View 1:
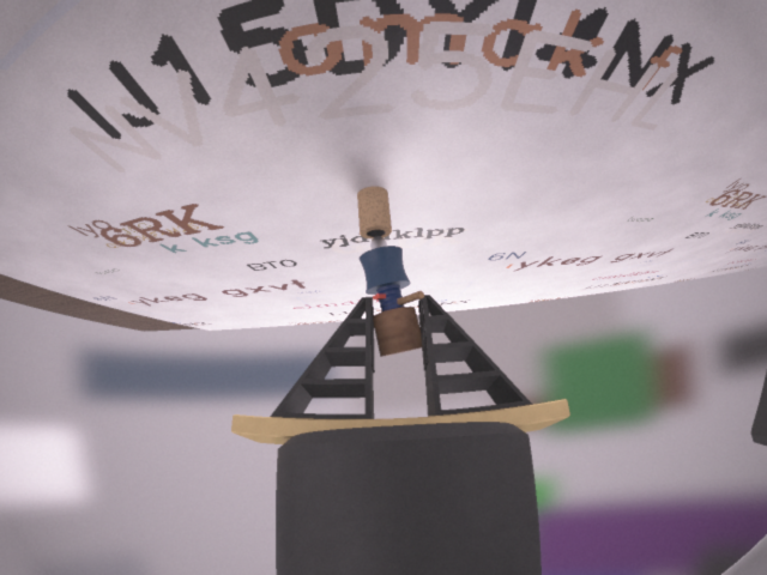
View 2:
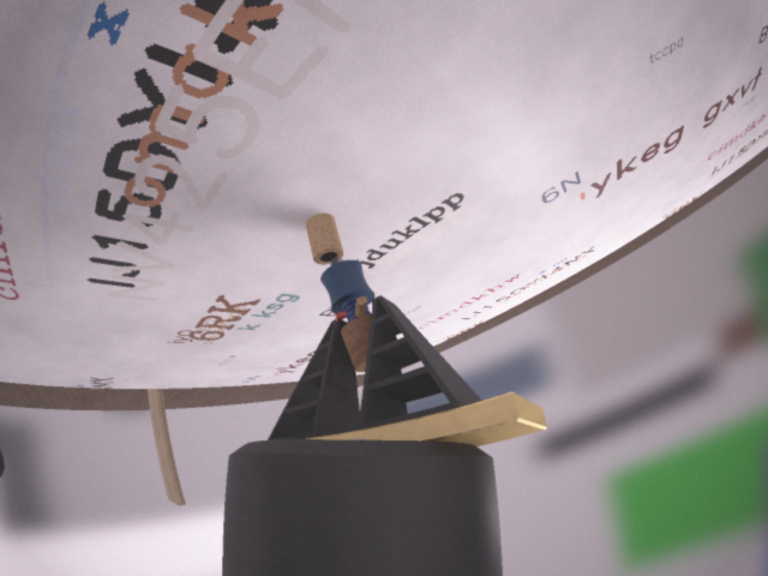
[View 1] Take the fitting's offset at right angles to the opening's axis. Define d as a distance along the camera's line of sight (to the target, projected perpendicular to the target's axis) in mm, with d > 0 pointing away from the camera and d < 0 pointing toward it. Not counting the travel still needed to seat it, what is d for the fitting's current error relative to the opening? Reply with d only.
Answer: 3.5

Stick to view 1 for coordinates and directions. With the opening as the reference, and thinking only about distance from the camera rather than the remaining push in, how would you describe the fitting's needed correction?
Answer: Closer to the camera

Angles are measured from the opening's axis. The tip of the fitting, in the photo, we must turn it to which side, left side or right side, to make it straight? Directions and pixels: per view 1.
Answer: right
